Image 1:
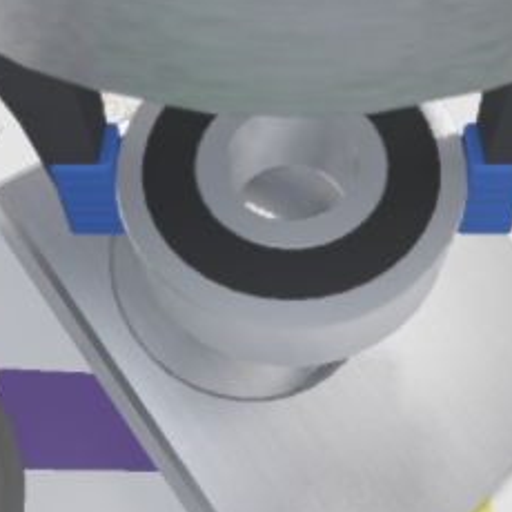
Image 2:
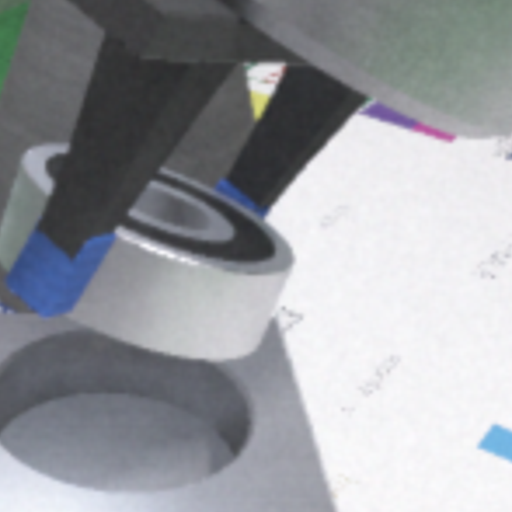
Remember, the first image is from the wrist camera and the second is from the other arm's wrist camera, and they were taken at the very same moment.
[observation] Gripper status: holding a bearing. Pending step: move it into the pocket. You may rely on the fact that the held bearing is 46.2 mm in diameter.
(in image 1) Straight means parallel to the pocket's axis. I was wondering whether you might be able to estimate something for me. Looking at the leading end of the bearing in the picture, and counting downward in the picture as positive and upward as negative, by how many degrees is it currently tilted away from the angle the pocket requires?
+8°
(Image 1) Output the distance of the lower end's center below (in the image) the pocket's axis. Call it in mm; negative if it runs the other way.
0
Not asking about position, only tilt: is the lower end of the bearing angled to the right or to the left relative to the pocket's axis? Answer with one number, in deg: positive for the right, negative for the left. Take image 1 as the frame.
18
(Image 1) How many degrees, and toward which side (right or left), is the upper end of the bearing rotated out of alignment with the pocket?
18° to the left
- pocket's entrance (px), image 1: (250, 260)
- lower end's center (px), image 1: (291, 214)
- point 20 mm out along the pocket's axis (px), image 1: (284, 223)
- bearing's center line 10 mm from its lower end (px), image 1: (291, 179)
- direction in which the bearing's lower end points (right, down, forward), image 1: [0.00, 0.49, 0.87]
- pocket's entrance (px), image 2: (119, 403)
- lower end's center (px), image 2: (129, 288)
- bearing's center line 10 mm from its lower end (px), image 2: (151, 232)
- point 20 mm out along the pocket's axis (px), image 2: (127, 307)
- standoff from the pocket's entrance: 24 mm
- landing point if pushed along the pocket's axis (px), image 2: (119, 403)
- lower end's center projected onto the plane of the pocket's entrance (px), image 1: (250, 260)
